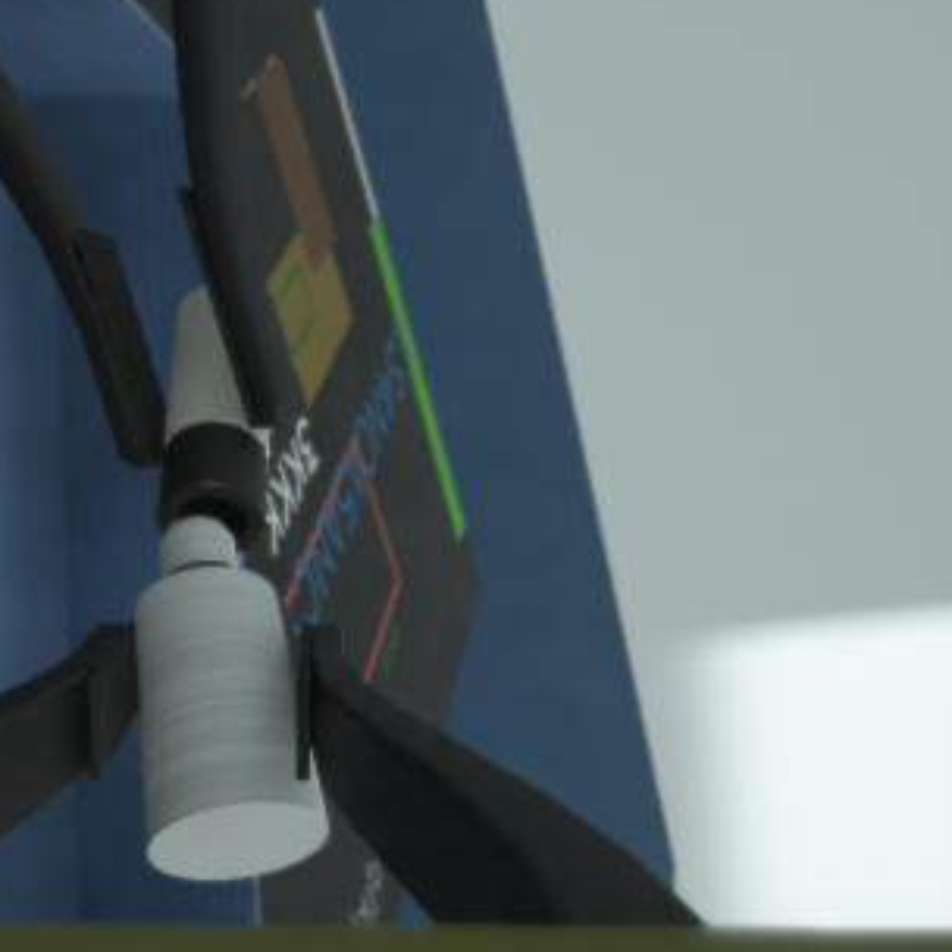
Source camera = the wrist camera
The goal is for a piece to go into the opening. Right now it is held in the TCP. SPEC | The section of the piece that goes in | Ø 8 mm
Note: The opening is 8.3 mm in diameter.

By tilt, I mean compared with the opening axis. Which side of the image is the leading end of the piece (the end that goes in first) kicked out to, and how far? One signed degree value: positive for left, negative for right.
10.1°
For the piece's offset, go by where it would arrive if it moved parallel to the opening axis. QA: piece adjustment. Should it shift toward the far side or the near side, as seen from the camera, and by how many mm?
Far side, 9.4 mm
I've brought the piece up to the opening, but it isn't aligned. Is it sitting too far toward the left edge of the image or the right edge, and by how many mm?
The left edge, 1.7 mm
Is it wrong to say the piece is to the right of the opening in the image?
Yes
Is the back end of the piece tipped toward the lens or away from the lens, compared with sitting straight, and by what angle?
Away from the lens, 6.6°
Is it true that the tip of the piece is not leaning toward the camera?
No
